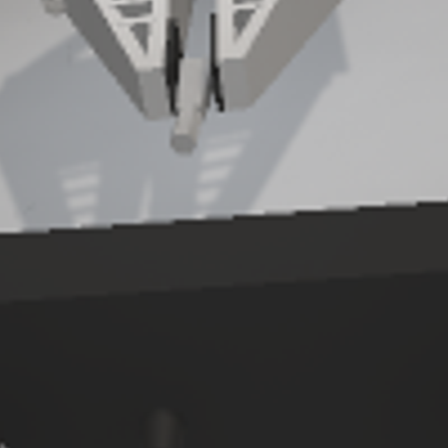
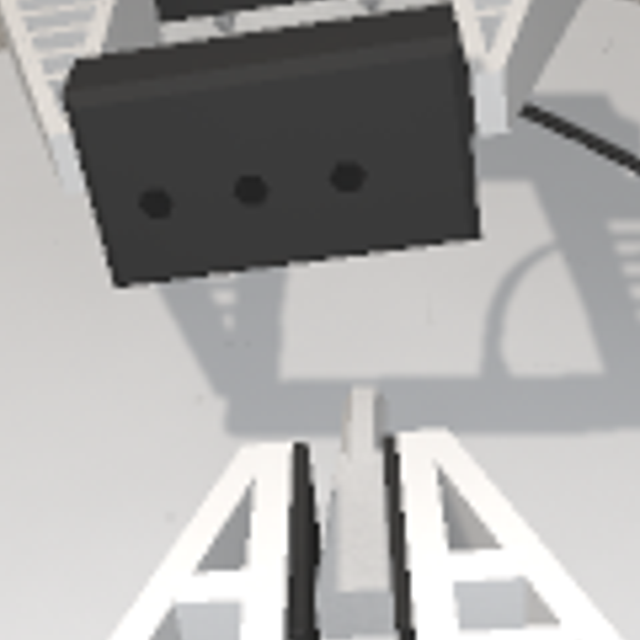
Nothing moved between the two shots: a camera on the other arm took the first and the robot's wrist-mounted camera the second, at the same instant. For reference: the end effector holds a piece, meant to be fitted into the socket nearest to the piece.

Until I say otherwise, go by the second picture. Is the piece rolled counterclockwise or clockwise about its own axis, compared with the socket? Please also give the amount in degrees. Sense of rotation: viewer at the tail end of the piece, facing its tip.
Hard to tell from this view: somewhere between 18° clockwise and 16° counterclockwise. I'd look again from closer, or from another side.
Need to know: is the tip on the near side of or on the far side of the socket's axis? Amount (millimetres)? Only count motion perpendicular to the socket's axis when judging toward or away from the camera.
far side, 0.7 mm
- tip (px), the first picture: (183, 144)
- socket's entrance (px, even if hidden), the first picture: (170, 337)
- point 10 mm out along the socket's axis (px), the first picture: (173, 292)
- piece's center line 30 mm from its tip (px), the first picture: (198, 74)
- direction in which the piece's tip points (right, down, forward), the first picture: [-0.06, 0.52, -0.85]
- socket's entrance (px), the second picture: (347, 177)
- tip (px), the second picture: (365, 401)
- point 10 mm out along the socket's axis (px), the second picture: (349, 208)
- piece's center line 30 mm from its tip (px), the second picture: (355, 603)
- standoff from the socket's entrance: 55.0 mm
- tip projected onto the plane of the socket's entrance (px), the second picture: (352, 181)
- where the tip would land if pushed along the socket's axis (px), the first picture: (166, 342)
